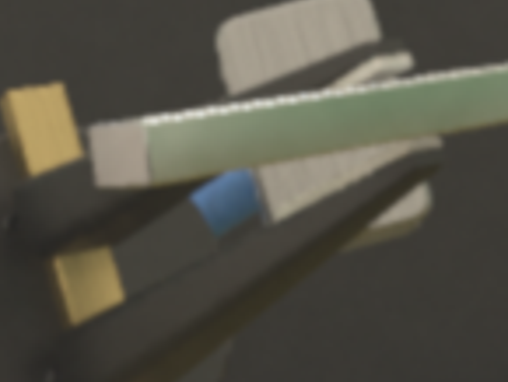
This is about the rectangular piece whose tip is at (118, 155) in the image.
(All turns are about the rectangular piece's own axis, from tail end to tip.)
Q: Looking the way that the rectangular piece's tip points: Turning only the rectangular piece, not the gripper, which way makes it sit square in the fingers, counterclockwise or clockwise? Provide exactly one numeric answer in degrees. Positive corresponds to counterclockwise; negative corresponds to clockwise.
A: -17

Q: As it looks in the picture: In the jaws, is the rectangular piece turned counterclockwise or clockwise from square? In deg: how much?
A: clockwise, 17°
